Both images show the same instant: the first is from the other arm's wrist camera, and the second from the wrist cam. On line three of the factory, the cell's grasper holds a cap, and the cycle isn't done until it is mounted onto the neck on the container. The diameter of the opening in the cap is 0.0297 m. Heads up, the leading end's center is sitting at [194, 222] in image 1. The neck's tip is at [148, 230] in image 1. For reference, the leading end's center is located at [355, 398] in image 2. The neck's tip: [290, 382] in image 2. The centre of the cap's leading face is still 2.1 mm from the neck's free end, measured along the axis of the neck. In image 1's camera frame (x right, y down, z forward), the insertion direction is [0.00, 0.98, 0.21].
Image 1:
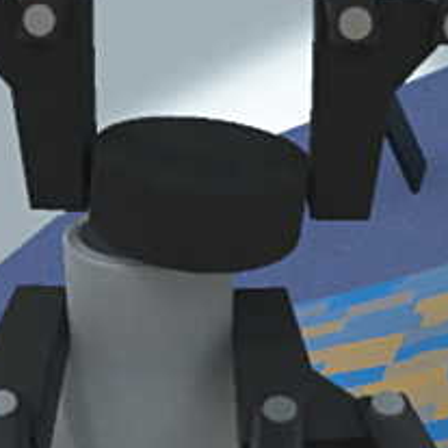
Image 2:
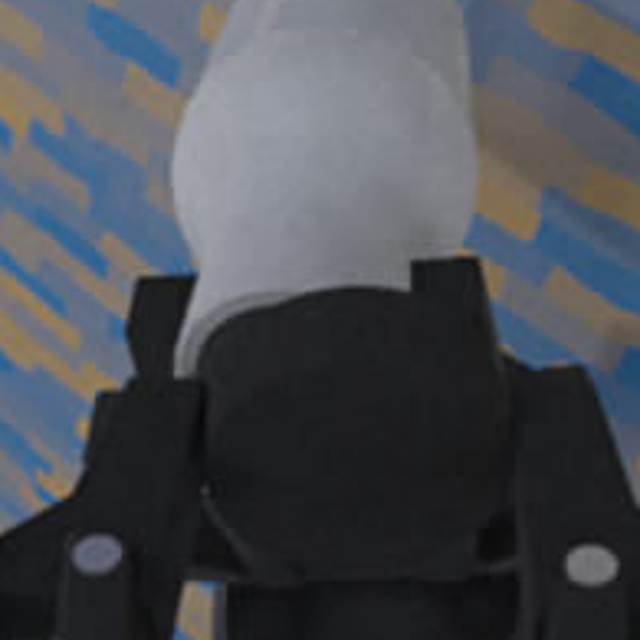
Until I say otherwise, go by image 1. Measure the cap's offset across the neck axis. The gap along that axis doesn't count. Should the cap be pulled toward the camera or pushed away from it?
pushed

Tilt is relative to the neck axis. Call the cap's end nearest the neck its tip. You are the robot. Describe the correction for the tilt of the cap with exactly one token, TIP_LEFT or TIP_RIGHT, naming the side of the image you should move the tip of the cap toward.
TIP_RIGHT

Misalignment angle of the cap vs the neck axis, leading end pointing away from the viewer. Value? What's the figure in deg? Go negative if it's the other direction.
4

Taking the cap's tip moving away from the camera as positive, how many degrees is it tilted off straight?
4°
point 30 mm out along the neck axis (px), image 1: [145, 48]
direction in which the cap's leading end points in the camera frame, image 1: [-0.10, 0.96, 0.26]
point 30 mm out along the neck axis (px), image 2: [261, 574]
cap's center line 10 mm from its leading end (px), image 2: [360, 460]
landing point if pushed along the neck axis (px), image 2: [355, 387]
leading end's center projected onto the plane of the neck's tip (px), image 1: [194, 233]
